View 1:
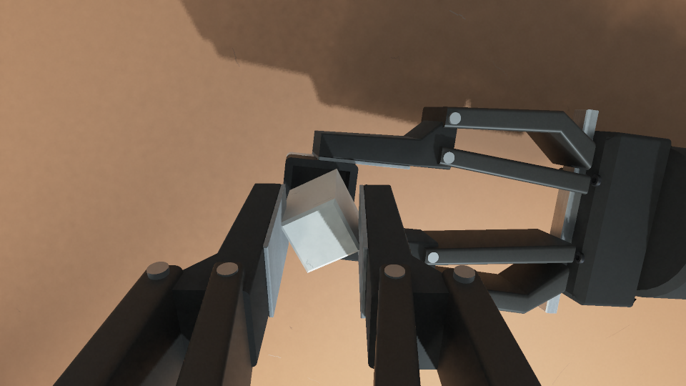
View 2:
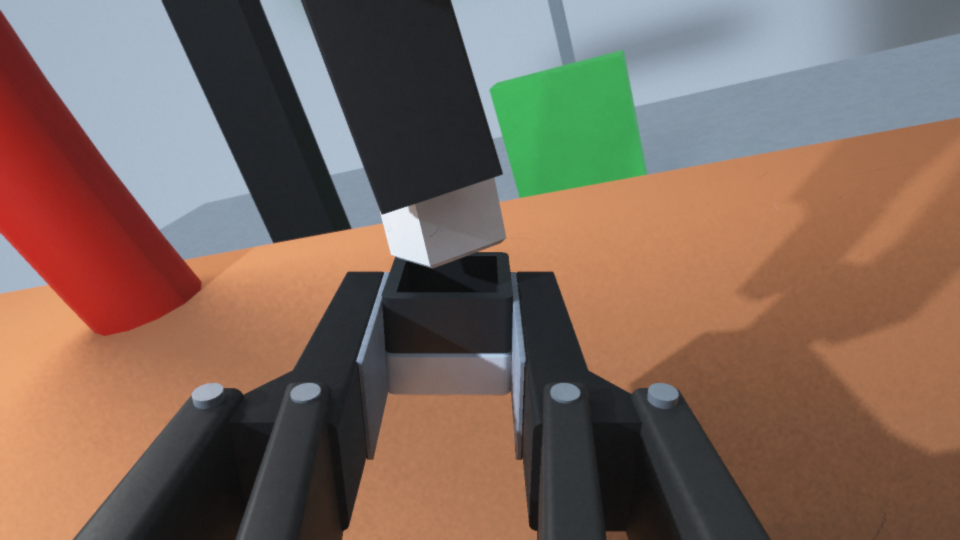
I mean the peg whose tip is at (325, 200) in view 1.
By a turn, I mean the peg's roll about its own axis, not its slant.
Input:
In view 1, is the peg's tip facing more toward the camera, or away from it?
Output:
Away
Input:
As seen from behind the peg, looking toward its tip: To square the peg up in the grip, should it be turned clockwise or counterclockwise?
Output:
Clockwise
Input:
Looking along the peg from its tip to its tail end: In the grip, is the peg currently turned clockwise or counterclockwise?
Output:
Clockwise
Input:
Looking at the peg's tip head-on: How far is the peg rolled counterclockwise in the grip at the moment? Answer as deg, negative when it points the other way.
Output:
-26
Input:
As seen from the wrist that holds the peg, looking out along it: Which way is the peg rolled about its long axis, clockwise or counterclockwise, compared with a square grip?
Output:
Counterclockwise
